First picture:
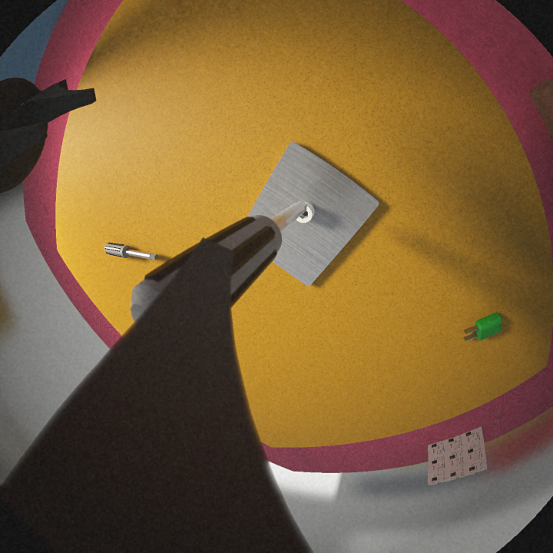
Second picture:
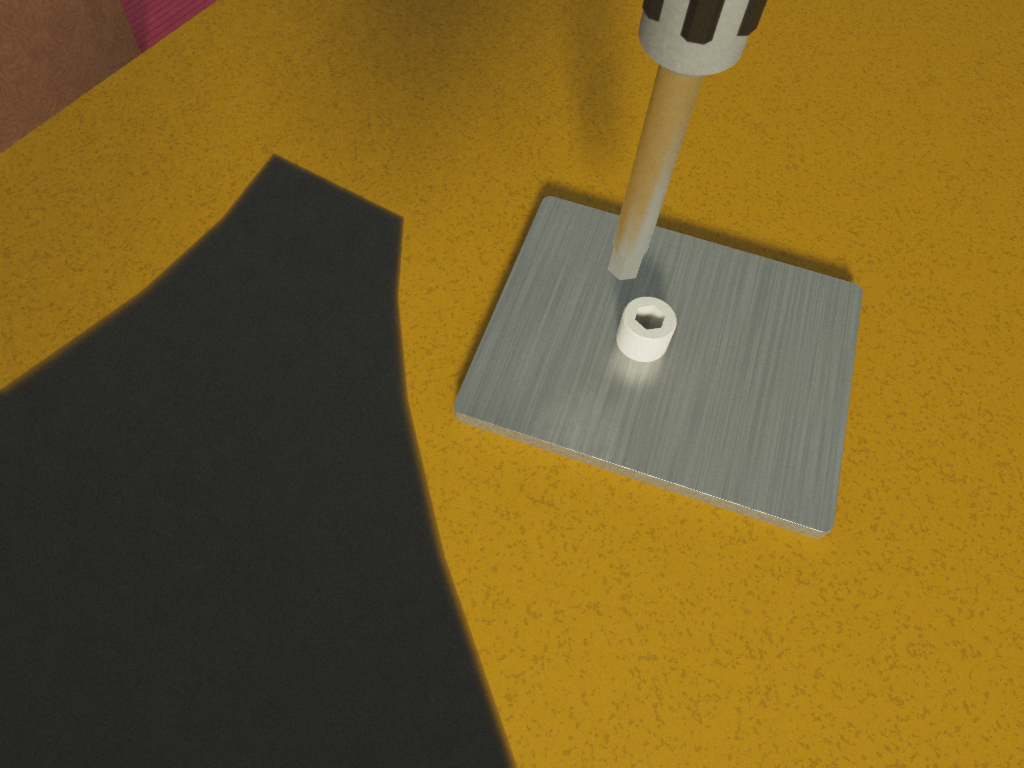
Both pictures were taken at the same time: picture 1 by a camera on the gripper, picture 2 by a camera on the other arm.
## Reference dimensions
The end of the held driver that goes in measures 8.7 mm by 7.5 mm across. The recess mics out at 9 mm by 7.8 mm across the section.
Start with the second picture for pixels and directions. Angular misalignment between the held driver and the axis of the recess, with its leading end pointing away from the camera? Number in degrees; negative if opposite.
+3
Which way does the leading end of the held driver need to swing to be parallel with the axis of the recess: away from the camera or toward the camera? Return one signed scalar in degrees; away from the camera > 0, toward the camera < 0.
-3
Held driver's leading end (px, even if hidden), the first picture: (301, 206)
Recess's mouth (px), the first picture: (303, 214)
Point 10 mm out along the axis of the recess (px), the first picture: (300, 217)
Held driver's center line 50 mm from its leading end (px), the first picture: (276, 224)
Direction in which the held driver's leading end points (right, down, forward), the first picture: [0.35, -0.46, 0.82]
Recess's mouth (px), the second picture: (650, 317)
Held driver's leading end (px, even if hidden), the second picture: (623, 268)
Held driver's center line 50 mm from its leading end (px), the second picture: (666, 120)
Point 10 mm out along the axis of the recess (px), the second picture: (657, 295)
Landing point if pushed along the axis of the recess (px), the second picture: (610, 315)
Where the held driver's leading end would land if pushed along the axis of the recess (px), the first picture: (306, 201)
